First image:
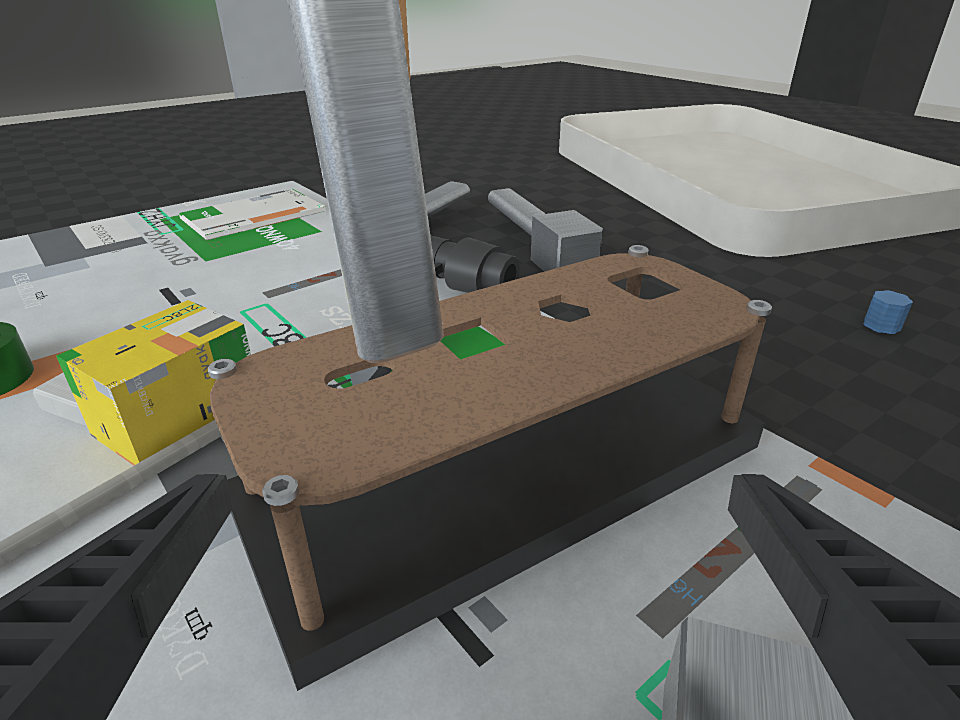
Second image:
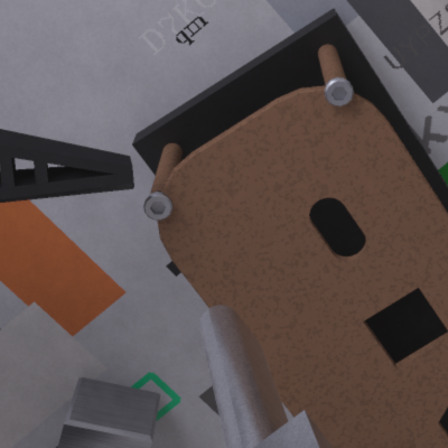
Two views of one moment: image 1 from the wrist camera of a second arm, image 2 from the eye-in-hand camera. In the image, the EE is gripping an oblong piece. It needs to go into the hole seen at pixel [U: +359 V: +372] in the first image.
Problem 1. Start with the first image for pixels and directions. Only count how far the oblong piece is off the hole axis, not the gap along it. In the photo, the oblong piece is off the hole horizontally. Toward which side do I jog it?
The left side
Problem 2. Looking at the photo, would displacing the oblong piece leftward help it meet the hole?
Yes
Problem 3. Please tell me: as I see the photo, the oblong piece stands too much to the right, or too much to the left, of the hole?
Too much to the right
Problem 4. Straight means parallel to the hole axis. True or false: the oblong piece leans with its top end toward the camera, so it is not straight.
False
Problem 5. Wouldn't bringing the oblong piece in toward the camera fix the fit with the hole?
No
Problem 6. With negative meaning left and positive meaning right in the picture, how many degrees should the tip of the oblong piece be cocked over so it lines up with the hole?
-3.8°
